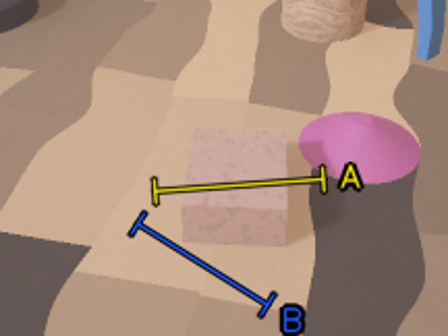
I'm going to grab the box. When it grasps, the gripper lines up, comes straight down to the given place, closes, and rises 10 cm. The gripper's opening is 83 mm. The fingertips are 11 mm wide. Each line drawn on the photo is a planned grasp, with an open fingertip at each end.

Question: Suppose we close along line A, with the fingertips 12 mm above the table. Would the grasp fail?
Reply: No
